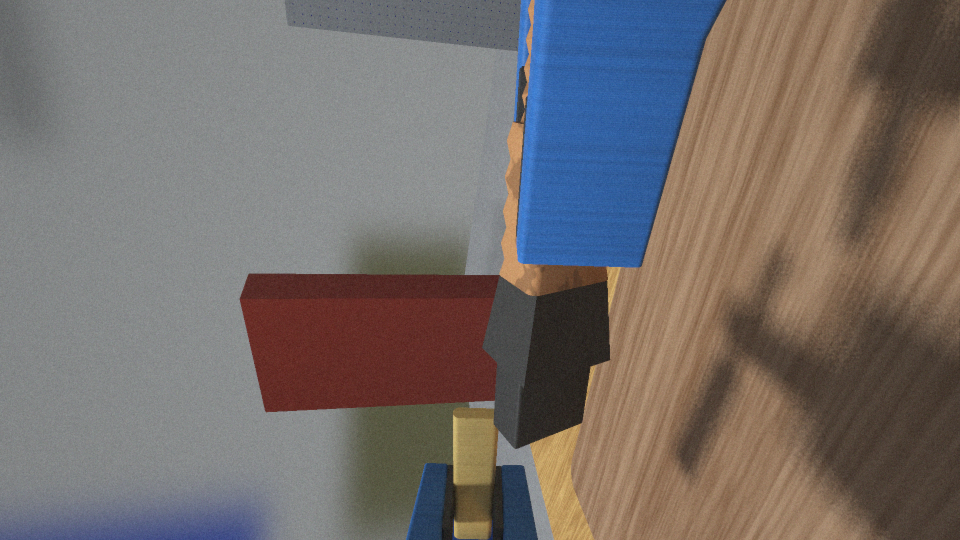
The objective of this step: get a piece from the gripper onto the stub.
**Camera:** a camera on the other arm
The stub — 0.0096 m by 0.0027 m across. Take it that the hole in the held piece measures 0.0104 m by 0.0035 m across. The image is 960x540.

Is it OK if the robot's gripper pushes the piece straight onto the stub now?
Not yet. Swing the piece's tail end 11° toward the camera, pivoting on its leading end. Twist it 30° clockwise, as seen from its tail end. Move the piece 11.5 mm left and 11.8 mm away from the camera. Then guide it straight on.
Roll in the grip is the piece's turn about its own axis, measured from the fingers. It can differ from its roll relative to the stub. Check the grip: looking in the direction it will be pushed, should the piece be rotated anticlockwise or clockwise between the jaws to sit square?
It should be rotated clockwise between the jaws.
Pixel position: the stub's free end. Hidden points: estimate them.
(476, 413)
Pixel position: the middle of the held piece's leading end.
(538, 424)
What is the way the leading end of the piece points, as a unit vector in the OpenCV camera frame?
[-0.05, 0.92, 0.38]
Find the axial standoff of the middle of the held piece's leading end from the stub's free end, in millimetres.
12.8 mm
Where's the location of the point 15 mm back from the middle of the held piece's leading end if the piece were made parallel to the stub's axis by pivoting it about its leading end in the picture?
(547, 358)
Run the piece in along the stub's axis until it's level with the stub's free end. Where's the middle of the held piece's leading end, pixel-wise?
(531, 470)
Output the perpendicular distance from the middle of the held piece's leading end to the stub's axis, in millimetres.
16.5 mm
